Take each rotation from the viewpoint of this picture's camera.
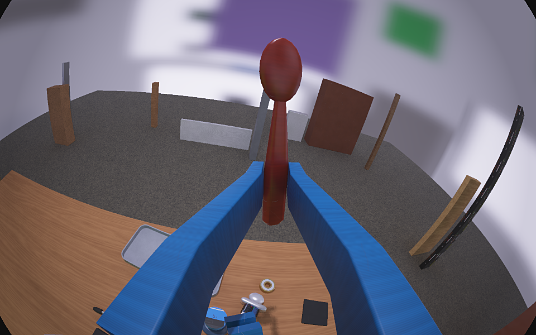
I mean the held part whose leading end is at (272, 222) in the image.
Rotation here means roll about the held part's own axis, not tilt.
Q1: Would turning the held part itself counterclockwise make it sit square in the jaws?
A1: no
